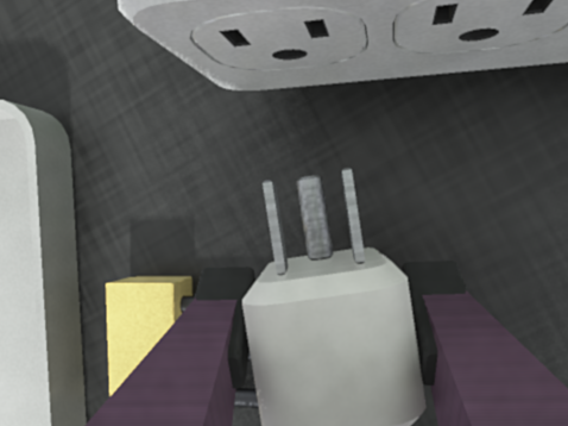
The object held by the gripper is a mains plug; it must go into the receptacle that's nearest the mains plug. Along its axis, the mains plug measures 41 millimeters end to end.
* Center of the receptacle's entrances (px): [282, 44]
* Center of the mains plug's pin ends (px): [307, 175]
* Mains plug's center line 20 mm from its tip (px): [324, 288]
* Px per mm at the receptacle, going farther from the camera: 2.0
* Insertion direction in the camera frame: [-0.04, -1.00, -0.01]
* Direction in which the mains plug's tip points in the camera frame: [-0.15, -0.99, -0.04]
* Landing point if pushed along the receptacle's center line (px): [302, 54]
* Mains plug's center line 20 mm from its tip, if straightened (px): [312, 290]
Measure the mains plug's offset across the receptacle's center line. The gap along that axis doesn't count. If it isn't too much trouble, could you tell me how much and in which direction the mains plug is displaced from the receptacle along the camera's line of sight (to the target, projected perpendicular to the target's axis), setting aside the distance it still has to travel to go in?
5.9 mm away from the camera
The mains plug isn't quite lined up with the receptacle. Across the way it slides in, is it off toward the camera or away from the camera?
away
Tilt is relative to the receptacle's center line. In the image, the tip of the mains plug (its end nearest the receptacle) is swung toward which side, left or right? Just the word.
left
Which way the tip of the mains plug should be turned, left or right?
It should be turned to the right.
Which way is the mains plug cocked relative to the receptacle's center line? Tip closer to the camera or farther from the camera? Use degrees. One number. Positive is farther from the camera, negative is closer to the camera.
-2
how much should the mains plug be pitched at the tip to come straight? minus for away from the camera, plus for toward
-2°
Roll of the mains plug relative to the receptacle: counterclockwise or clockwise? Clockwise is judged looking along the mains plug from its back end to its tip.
Clockwise
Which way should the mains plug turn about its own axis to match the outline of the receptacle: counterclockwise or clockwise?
Counterclockwise
